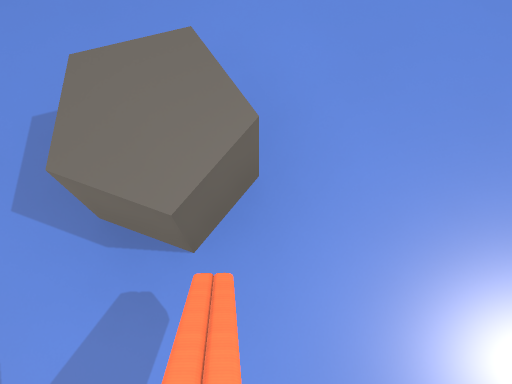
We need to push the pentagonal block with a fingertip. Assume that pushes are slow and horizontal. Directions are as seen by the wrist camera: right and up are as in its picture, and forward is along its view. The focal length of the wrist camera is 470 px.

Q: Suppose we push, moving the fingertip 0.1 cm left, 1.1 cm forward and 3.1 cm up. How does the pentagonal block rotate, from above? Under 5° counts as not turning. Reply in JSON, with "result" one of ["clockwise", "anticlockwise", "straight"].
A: {"result": "anticlockwise"}

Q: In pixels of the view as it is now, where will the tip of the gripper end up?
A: (215, 159)

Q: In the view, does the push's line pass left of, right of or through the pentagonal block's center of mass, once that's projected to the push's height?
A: Right of it
